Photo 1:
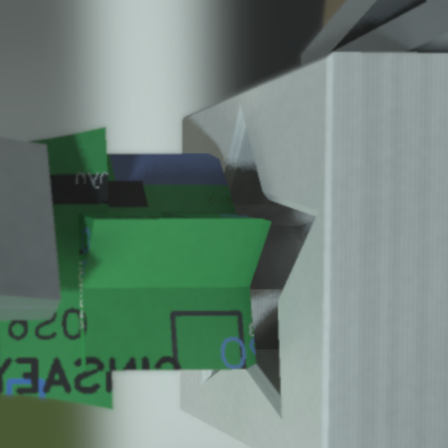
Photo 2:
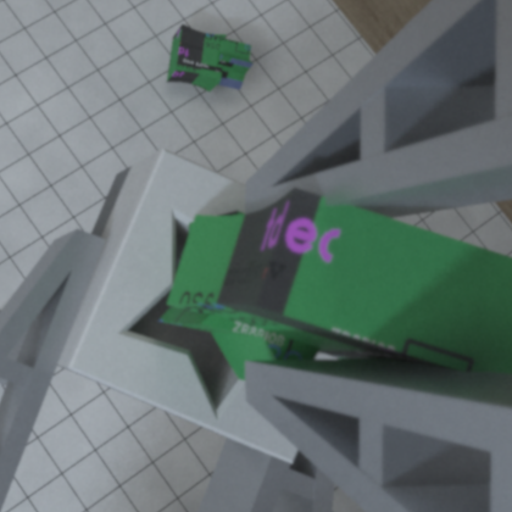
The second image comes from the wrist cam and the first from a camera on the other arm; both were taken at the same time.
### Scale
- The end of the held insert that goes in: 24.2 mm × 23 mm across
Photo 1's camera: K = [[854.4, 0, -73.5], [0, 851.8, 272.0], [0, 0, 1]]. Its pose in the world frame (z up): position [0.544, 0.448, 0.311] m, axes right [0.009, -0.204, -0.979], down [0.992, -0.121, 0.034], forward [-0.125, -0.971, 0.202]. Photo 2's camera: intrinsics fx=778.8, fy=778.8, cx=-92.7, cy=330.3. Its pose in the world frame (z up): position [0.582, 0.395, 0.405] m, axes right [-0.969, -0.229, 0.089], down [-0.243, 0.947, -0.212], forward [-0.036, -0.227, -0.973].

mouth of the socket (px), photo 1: (238, 268)
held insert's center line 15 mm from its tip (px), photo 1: (85, 270)

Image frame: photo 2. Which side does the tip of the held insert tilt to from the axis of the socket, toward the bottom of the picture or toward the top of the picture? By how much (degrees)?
0°
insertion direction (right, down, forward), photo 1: [1.00, 0.00, 0.05]
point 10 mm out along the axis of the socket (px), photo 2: (261, 307)
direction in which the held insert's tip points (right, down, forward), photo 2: [-0.02, -0.04, 1.00]
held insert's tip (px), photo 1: (223, 270)
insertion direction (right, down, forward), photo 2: [-0.03, -0.04, 1.00]

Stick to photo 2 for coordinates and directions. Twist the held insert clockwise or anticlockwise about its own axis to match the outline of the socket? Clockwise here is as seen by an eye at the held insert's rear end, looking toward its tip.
clockwise
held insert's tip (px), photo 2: (236, 292)
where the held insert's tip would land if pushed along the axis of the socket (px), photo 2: (233, 292)
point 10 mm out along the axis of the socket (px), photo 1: (144, 268)

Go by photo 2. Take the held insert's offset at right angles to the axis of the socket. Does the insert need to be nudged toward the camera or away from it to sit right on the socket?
Toward it

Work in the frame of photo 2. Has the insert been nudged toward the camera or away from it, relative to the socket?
Away from it

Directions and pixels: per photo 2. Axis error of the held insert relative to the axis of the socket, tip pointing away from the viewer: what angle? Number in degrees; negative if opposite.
0

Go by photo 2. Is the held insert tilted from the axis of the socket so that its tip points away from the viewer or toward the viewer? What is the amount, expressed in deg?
0°

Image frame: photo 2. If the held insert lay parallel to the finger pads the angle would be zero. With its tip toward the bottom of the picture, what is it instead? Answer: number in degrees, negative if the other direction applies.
0
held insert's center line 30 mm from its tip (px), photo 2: (357, 290)
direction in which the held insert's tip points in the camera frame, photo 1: [1.00, -0.01, 0.06]
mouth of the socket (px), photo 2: (229, 307)
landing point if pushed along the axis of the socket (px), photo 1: (229, 270)

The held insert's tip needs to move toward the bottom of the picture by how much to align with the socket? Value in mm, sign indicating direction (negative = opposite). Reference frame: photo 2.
2.1

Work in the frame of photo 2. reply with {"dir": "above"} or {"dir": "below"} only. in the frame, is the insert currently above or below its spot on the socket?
{"dir": "above"}
